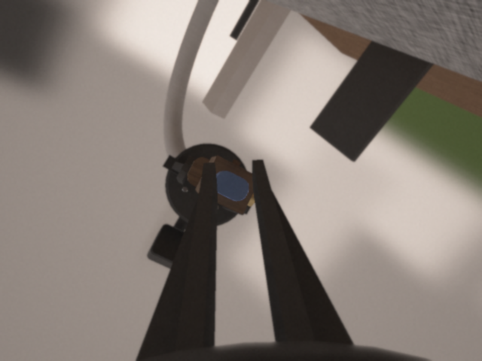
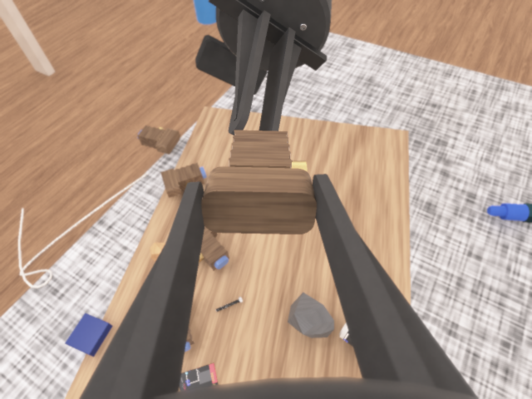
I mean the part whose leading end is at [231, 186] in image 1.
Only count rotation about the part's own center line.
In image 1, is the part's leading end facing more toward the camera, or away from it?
Toward
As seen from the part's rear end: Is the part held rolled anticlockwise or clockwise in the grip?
Clockwise
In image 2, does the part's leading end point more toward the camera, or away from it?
Away
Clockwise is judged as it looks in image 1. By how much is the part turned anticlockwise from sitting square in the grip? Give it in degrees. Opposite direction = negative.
+4
